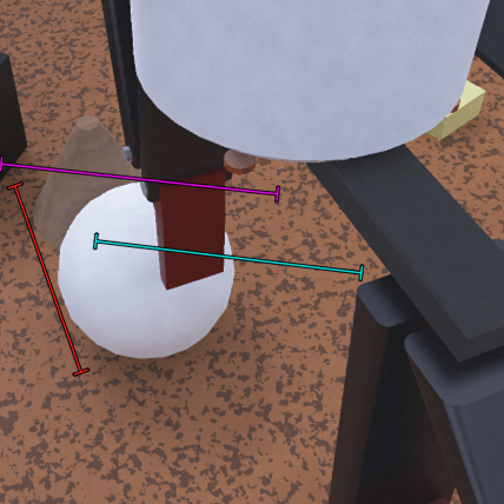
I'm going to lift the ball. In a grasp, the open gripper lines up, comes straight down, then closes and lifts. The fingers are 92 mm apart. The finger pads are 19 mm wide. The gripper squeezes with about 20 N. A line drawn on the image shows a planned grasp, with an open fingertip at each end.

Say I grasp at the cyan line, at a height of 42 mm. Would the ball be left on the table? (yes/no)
yes
